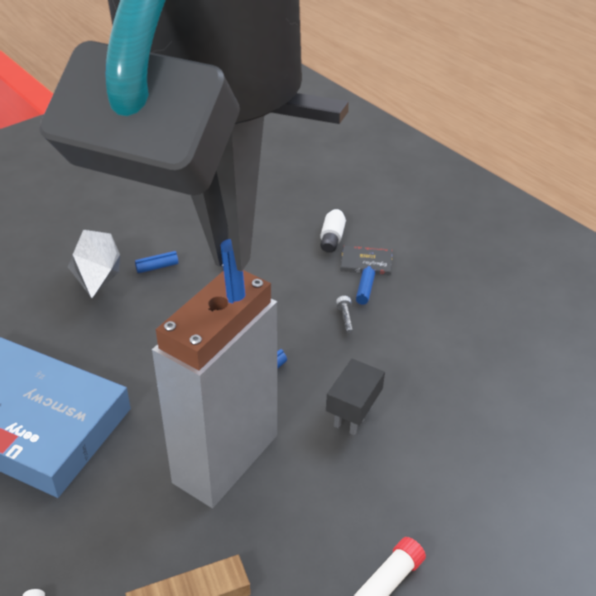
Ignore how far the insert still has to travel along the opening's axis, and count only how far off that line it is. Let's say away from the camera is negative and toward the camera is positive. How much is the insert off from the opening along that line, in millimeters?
+4.0 mm
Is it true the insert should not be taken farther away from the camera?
No
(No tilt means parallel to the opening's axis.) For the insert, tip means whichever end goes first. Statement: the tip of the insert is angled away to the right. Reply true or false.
true
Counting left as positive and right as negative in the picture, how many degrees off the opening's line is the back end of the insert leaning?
3°
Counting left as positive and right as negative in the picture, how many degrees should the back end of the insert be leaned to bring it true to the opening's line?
-3°
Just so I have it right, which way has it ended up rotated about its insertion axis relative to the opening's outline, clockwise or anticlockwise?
Anticlockwise
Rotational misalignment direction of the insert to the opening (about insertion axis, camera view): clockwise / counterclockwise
counterclockwise
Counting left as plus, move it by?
9.8 mm
